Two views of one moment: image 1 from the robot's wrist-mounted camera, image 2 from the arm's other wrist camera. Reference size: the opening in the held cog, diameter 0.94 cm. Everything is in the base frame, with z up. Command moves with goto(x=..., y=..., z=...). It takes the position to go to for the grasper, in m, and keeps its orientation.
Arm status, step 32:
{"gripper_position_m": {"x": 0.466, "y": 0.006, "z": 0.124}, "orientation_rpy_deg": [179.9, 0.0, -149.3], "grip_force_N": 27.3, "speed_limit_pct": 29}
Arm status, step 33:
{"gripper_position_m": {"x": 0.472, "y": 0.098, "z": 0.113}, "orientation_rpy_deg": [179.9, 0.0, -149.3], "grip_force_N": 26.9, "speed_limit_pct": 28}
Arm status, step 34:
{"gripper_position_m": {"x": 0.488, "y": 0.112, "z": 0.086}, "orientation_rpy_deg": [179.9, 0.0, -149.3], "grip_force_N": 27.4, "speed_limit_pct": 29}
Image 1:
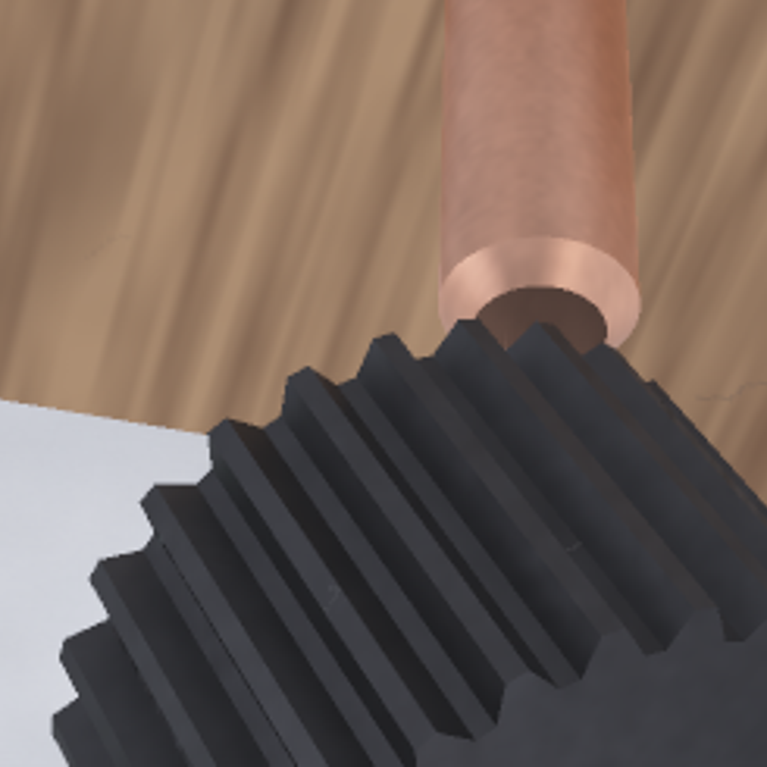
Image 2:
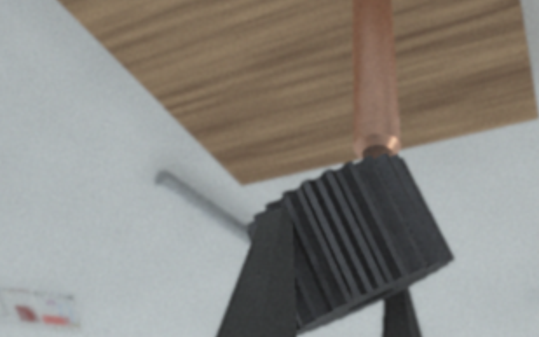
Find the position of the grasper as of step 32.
{"x": 0.466, "y": 0.006, "z": 0.124}
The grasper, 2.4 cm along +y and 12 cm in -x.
goto(x=0.368, y=0.136, z=0.086)
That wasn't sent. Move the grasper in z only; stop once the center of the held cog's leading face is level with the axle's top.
goto(x=0.488, y=0.112, z=0.076)
